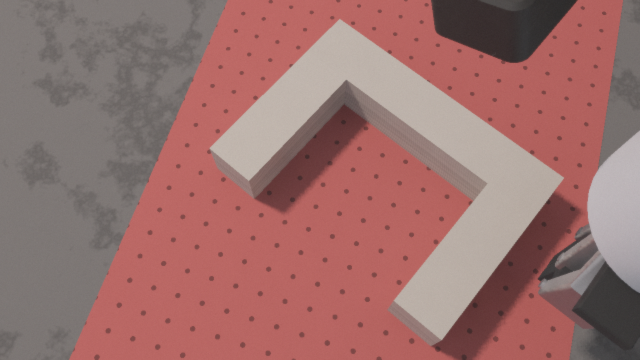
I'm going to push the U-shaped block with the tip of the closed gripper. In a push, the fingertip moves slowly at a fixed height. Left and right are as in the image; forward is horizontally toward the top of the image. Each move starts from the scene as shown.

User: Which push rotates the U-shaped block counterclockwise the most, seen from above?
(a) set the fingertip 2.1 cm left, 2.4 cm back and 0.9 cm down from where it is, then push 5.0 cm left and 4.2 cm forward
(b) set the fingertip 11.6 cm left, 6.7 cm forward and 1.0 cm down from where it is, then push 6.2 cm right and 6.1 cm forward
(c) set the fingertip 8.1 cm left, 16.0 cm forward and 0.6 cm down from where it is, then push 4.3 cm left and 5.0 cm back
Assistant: (c)

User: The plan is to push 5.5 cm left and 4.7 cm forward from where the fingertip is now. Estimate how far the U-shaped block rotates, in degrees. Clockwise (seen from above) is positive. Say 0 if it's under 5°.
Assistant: 0

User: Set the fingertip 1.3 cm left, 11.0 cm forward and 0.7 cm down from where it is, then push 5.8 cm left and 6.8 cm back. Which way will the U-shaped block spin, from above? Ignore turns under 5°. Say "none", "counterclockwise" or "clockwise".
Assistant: clockwise

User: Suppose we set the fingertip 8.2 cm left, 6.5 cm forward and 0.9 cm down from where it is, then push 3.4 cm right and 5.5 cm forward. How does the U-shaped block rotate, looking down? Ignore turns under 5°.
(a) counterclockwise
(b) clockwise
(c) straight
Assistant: c

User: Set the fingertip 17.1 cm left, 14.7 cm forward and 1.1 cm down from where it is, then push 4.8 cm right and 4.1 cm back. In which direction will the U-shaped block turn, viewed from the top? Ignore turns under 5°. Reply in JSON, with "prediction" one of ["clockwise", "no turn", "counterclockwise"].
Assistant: {"prediction": "no turn"}

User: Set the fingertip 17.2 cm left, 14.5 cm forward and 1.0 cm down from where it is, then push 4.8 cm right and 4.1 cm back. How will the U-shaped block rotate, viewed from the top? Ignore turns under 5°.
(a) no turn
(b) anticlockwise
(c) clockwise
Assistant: a

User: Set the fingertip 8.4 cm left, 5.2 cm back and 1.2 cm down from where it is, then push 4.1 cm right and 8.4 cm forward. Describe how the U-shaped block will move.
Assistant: It slides, and turns counterclockwise by about 25° (seen from above).

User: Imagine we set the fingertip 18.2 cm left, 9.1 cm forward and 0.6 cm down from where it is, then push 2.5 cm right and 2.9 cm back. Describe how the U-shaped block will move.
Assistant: It slides, and turns counterclockwise by about 10° (seen from above).

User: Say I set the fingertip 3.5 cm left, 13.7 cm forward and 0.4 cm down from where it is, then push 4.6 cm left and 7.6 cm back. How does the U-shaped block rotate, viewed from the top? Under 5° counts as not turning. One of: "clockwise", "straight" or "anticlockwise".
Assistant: straight

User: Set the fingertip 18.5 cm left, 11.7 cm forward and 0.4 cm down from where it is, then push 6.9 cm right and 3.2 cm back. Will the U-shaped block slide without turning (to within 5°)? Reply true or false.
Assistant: true

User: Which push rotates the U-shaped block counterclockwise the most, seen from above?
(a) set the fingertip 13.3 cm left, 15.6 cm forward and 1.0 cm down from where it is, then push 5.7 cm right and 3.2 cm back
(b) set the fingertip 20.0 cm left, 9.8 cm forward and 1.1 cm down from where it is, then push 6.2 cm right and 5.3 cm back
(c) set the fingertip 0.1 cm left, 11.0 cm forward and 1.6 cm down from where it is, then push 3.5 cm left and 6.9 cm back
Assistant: (b)

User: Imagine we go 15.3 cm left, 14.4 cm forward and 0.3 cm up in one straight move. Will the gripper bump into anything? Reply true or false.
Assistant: true
